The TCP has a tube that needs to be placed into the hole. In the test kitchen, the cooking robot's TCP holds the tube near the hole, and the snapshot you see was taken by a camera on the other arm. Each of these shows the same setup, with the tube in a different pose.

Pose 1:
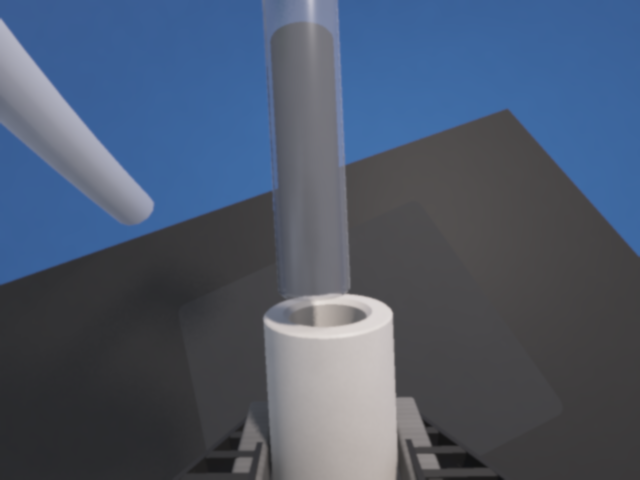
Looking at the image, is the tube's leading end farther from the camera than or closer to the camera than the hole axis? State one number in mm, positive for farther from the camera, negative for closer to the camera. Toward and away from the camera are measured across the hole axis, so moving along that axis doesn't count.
-6.0

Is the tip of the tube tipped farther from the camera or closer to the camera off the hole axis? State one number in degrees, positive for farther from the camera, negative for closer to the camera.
0

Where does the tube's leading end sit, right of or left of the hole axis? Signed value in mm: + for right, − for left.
-3.0

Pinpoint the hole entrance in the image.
(327, 310)

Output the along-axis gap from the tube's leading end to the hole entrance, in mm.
6.5 mm

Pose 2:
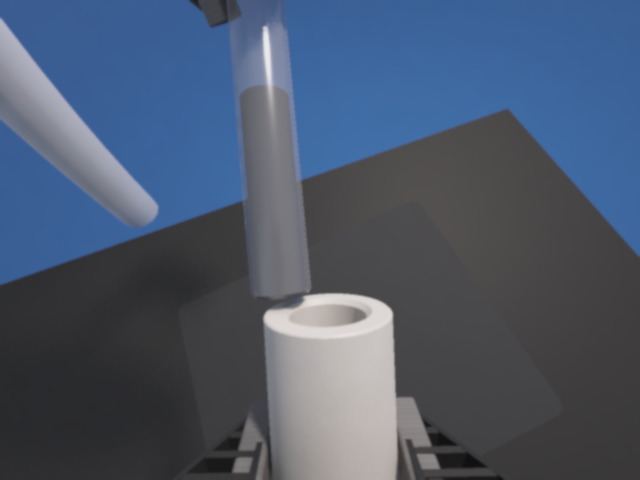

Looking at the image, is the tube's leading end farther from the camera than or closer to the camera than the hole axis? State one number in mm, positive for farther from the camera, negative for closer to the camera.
8.1

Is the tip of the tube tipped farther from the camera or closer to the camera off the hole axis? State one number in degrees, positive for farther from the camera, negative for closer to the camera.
-6

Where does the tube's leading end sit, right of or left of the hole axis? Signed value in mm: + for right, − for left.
-12.2

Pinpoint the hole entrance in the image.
(327, 310)

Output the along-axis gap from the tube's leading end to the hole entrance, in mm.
2.9 mm

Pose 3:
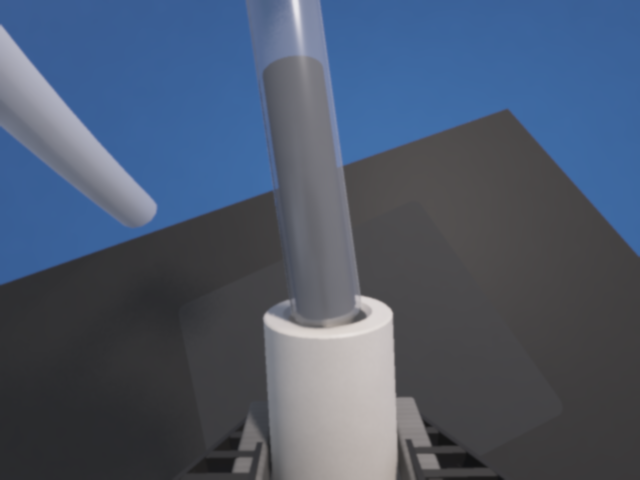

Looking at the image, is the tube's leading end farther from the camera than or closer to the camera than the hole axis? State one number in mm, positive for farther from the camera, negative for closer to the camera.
-5.0

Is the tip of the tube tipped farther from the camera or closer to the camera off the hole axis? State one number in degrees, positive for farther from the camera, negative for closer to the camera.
-1

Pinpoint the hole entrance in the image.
(327, 310)

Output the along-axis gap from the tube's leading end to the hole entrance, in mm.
0.9 mm
